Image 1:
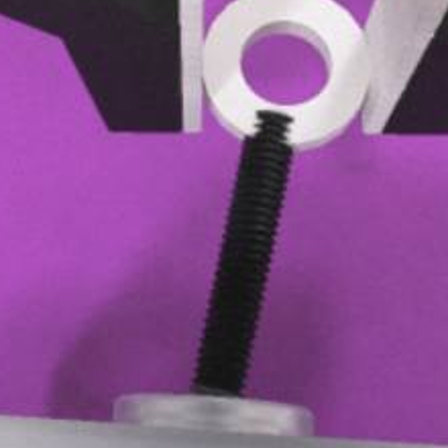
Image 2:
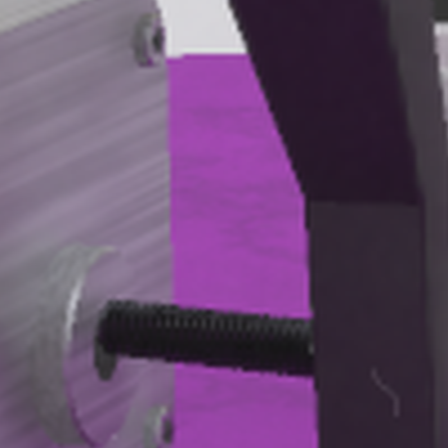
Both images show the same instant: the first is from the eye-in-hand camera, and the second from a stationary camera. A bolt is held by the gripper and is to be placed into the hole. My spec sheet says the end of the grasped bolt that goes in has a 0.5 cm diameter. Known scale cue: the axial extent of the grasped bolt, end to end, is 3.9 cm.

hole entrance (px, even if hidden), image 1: (214, 403)
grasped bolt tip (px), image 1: (216, 396)
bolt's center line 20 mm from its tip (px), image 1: (262, 174)
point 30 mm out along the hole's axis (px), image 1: (232, 80)
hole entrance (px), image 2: (106, 347)
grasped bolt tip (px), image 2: (111, 326)
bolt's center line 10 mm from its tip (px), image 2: (213, 338)
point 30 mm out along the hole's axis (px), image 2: (445, 368)
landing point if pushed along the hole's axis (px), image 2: (105, 326)
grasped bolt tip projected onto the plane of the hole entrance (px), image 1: (215, 402)
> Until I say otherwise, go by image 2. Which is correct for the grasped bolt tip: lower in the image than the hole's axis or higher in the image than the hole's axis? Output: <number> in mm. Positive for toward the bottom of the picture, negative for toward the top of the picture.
-1.8
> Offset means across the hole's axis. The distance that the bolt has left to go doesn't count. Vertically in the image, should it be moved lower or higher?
Lower
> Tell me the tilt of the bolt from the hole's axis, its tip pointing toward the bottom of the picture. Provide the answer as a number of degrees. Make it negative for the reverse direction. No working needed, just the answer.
-2.5
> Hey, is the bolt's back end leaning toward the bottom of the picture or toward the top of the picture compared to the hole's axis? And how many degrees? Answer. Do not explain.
down, 2.5°
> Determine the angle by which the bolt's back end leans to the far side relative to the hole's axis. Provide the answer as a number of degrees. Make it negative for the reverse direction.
-8.6
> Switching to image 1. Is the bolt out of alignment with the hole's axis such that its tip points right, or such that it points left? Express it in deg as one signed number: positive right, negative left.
-9.0
